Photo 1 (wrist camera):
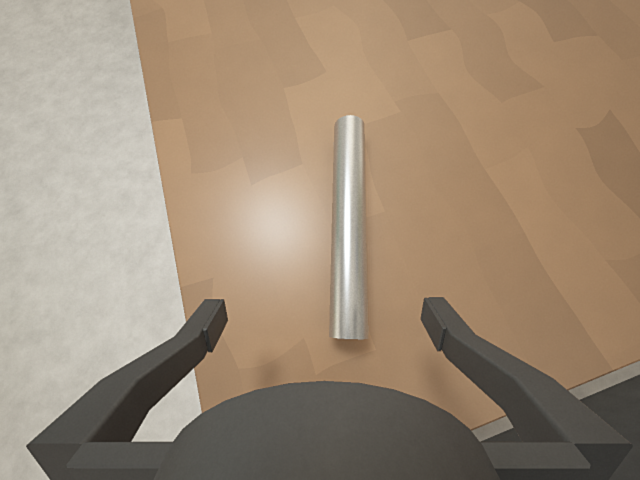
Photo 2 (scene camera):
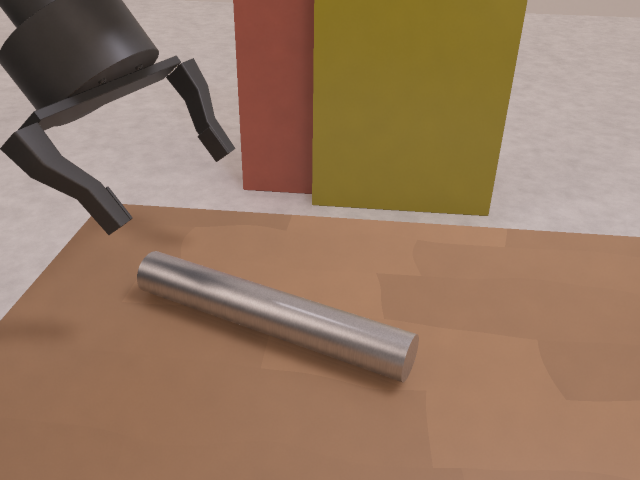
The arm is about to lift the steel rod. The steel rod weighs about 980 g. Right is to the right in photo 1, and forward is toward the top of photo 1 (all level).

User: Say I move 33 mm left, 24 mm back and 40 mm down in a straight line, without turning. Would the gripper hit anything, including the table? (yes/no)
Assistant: no
